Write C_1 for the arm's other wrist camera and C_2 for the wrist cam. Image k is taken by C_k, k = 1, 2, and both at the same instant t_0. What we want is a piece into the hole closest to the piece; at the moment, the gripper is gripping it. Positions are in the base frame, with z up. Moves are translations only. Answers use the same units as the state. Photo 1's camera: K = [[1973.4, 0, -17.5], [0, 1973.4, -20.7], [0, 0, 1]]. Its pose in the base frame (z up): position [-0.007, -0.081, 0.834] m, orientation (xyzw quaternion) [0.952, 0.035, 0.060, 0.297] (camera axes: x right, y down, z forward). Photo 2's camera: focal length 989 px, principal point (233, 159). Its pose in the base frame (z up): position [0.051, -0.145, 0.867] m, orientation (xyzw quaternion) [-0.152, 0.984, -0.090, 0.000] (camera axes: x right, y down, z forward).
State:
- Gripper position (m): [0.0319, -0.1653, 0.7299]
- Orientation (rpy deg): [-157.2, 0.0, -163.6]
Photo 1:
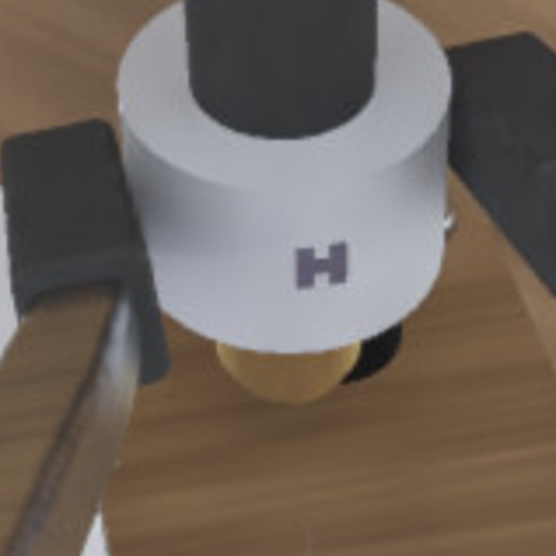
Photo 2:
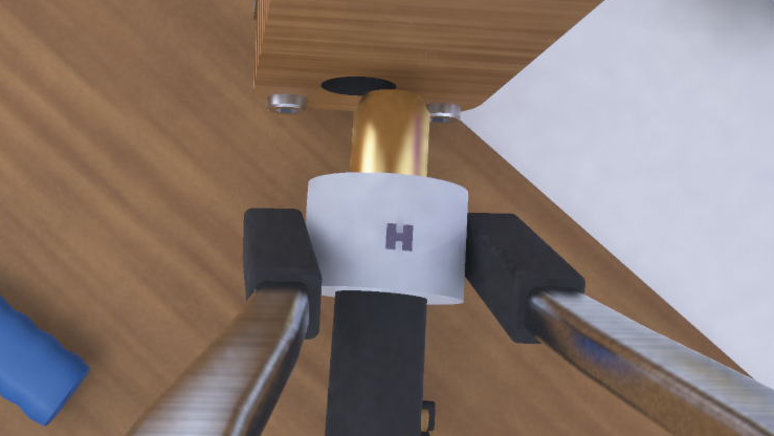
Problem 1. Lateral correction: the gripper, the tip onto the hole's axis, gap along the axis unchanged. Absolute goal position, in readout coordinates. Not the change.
[0.0360, -0.1643, 0.7253]
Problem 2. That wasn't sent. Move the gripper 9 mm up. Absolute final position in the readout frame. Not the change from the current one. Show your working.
Now at [0.0319, -0.1653, 0.7299]
Move by [0.0000, 0.0000, 0.0090]
x: 0.0319 + 0.0000 = 0.0319
y: -0.1653 + 0.0000 = -0.1653
z: 0.7299 + 0.0090 = 0.7389
Answer: [0.0319, -0.1653, 0.7389]
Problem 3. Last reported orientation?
[-157.2, 0.0, -163.6]
